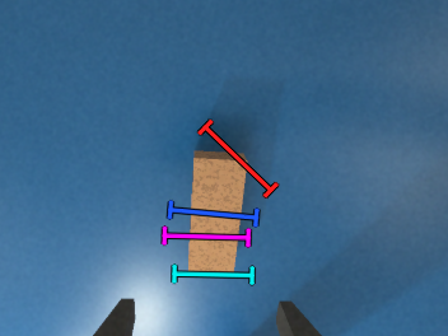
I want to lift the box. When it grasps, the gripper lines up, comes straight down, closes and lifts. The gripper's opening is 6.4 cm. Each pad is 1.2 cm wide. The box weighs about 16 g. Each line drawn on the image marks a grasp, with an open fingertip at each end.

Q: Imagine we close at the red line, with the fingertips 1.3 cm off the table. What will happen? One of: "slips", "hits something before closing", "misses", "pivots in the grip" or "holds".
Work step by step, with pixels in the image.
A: Open fingertips: (205, 127) and (270, 190)
Way in: clear.
The fingers overlap it by 0.8 cm from their tips.
They meet a corner or a slope.
That's too steep for friction to hold.
Answer: slips
